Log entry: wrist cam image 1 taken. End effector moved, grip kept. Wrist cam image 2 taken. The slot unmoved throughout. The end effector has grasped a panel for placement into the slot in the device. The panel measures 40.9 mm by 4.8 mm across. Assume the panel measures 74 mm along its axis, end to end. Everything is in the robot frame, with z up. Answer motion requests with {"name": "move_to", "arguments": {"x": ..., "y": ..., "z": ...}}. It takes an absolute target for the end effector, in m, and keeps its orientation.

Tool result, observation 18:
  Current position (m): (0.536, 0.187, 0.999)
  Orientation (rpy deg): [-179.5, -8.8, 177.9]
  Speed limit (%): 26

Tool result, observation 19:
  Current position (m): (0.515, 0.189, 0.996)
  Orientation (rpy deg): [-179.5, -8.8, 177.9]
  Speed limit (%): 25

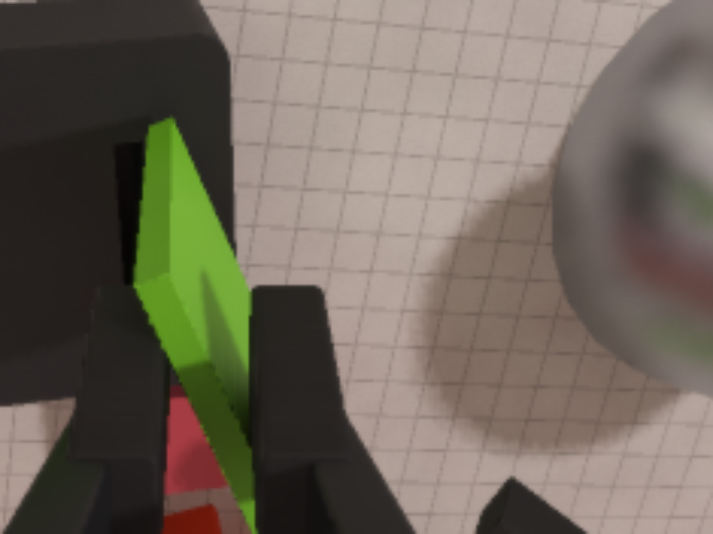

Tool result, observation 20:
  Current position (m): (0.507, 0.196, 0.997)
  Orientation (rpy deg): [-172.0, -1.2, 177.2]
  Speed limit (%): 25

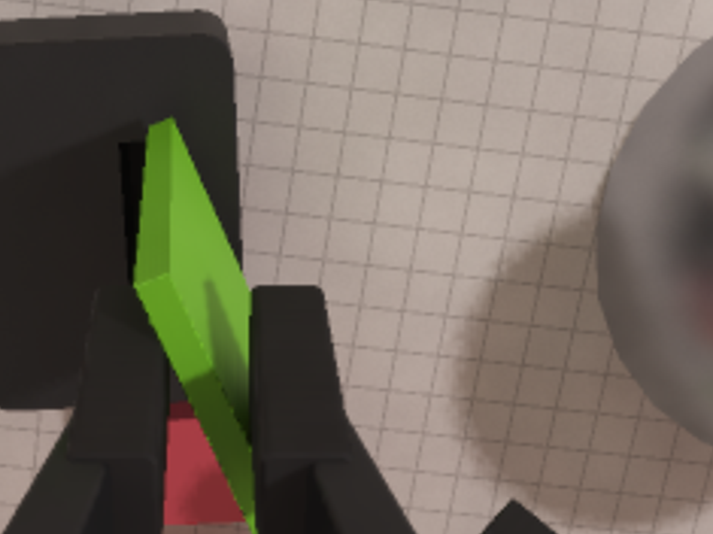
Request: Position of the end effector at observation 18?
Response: (0.536, 0.187, 0.999)
